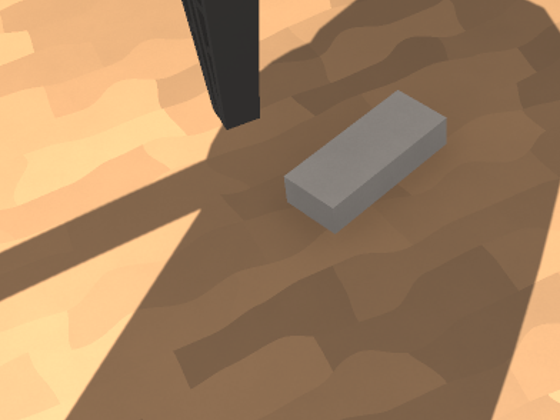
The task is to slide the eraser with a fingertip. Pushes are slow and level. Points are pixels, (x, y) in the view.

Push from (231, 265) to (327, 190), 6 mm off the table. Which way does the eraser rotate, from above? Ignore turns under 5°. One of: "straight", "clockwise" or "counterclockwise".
straight
